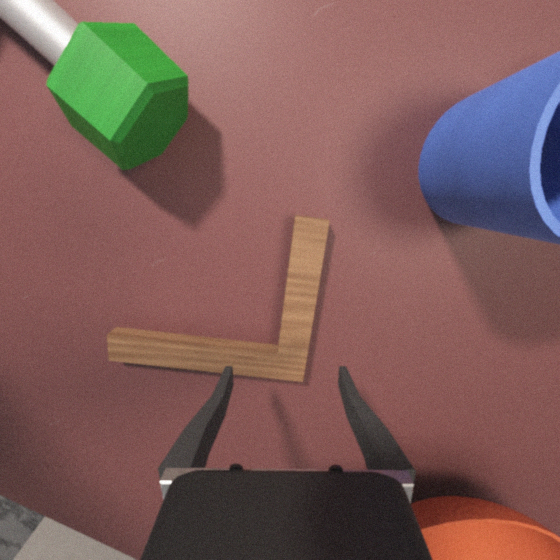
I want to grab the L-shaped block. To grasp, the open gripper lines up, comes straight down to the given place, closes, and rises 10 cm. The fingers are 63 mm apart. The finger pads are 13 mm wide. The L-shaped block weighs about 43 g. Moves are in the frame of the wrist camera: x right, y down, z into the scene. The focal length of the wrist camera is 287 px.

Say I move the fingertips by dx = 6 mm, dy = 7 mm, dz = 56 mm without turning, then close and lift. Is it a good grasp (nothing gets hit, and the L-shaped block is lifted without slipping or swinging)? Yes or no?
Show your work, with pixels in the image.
Open fingertips: (251, 360) and (331, 360)
Their height above the table: 4 mm
Way in: a finger hits the L-shaped block at (250, 374).
Answer: No
